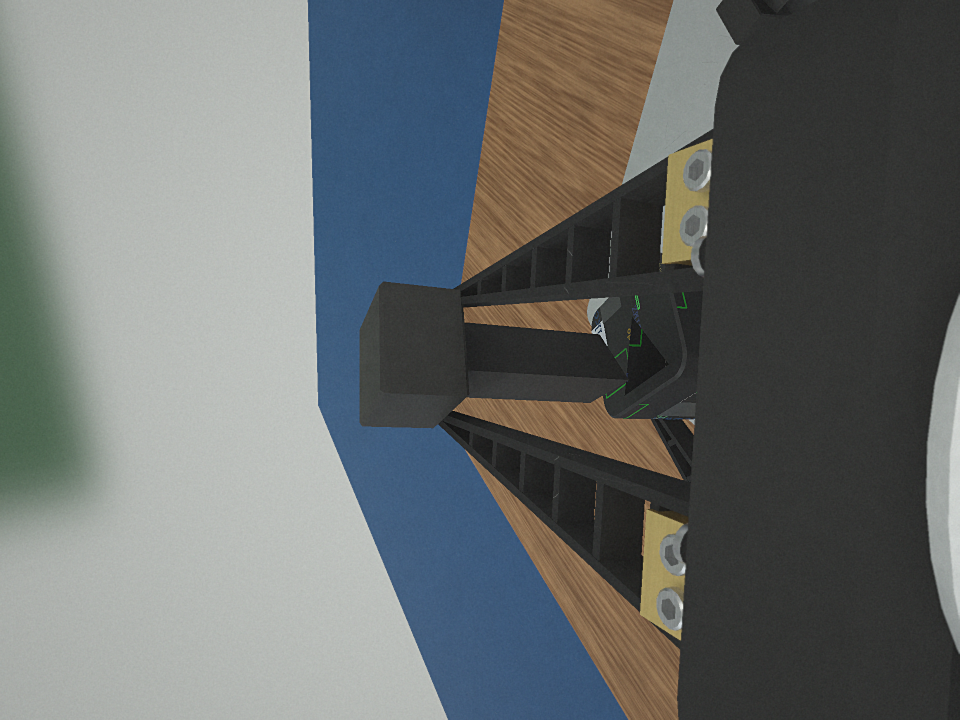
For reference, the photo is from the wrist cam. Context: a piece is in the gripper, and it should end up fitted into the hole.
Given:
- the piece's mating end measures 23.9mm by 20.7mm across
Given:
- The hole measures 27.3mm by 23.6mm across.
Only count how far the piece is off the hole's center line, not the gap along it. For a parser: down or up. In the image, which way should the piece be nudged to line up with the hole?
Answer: up
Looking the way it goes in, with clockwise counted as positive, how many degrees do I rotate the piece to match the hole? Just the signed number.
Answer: -2
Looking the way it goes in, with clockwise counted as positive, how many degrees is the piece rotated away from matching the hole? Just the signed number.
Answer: +2
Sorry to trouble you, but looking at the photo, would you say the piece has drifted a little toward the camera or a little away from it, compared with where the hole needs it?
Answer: away
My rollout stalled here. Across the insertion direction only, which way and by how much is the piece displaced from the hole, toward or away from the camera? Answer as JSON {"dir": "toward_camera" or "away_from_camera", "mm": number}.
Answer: {"dir": "away_from_camera", "mm": 5.4}
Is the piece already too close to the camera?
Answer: No
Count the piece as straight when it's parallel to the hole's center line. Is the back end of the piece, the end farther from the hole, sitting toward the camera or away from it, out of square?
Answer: Toward the camera
